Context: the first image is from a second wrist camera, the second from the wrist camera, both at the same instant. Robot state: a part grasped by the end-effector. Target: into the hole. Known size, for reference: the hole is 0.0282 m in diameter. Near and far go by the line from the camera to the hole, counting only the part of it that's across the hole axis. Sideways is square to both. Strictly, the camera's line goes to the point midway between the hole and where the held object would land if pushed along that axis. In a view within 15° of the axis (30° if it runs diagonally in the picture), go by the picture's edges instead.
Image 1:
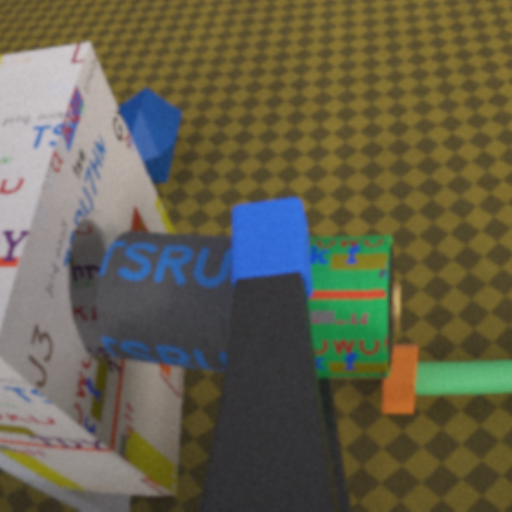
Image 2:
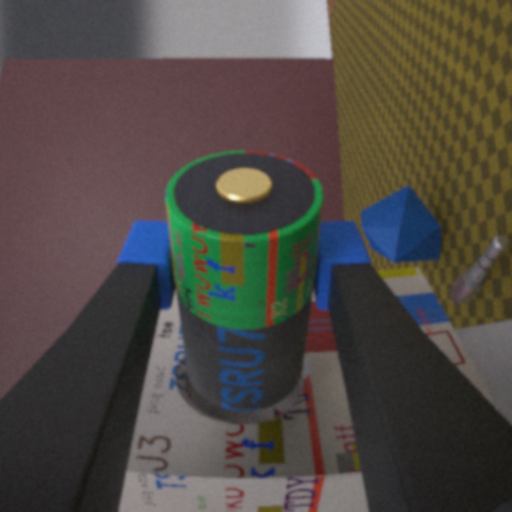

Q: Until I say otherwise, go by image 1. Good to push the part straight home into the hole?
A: No. Tilt the part's rear end 9 degrees toward the top of the picture and 6 degrees away from the viewer, pivoting on its tip. Move the part 0.0017 m toward the top of the picture and 0.0010 m away from the viewer. Then push it straight in.
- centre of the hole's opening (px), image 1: (103, 287)
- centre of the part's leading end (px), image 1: (126, 294)
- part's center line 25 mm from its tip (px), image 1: (252, 305)
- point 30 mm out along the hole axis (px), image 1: (253, 276)
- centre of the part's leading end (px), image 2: (244, 364)
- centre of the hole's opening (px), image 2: (244, 373)
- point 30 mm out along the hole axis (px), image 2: (244, 273)
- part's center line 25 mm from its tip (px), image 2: (244, 292)
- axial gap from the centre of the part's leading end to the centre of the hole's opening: 0.0051 m
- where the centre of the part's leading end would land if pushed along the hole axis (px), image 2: (244, 379)
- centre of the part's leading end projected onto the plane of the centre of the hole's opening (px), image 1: (102, 295)

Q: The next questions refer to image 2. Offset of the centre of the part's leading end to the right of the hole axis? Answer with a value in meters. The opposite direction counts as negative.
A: 0.0001
